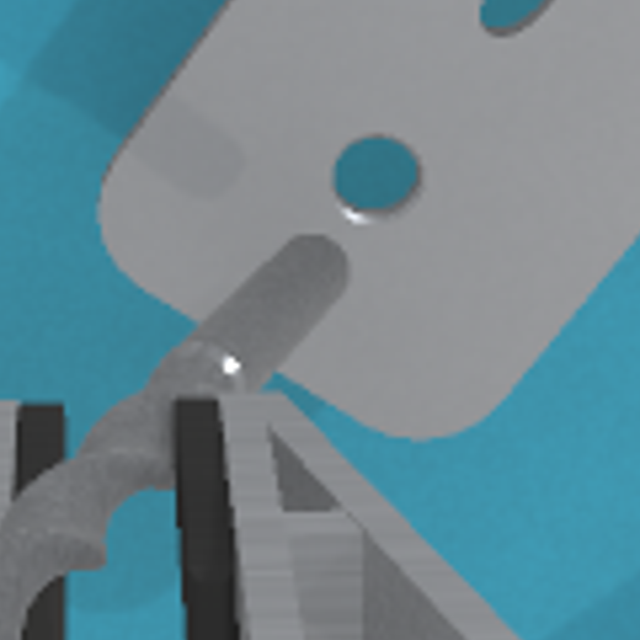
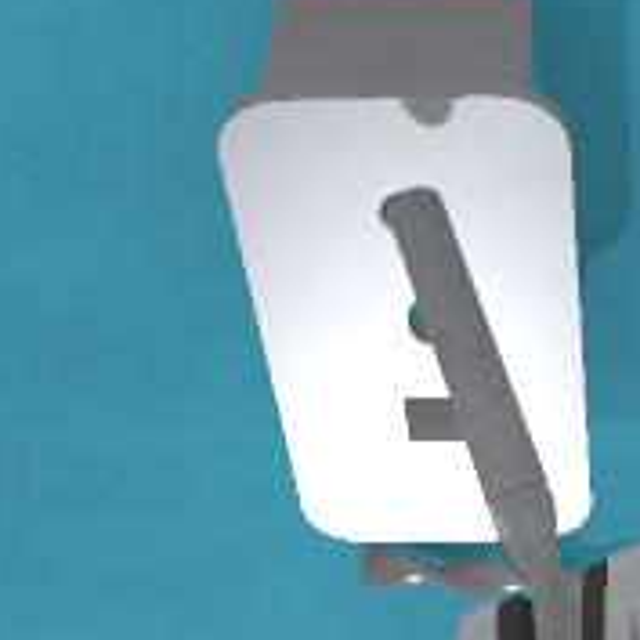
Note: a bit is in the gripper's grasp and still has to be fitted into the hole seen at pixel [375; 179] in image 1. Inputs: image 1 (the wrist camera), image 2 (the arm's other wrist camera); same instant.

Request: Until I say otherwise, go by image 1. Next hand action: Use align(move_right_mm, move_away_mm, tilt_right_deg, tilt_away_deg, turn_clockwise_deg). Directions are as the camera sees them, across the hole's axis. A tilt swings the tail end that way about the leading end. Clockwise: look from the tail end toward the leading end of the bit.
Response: align(4.7, -3.5, 13, 15, 0)
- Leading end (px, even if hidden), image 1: [313, 269]
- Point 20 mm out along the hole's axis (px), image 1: [406, 323]
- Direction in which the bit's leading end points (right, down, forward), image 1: [0.27, -0.17, 0.95]
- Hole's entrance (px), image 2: [413, 214]
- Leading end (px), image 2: [413, 202]
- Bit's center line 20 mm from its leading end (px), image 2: [482, 396]
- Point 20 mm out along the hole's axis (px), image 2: [392, 409]
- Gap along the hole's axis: 0.38 cm
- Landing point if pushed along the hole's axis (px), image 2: [416, 168]
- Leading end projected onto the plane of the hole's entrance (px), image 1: [310, 243]
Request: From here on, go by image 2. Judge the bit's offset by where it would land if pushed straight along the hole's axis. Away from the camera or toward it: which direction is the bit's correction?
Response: Away from the camera.
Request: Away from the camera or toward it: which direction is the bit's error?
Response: Toward the camera.
